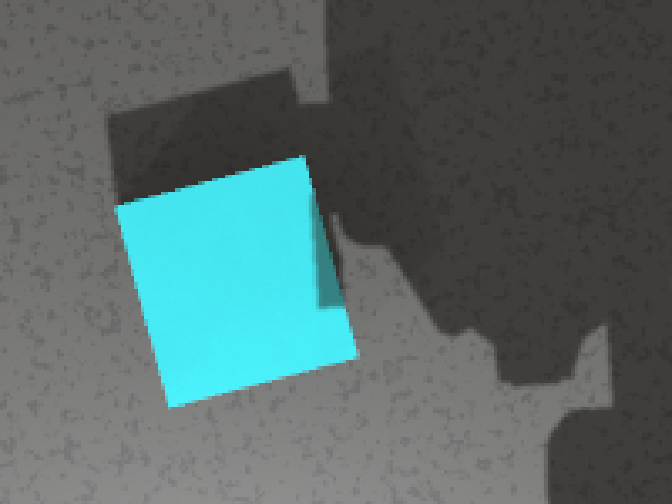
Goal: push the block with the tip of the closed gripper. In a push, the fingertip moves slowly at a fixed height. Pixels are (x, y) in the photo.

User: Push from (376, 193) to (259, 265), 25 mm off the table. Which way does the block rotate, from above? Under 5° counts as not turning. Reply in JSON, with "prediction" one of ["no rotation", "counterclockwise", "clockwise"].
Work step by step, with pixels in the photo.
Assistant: In the photo, it goes mostly left.
The center of mass is at (233, 279).
The push's line passes through the center of mass.
Pushing left, through the center of mass, slides it with almost no turn.
Answer: {"prediction": "no rotation"}
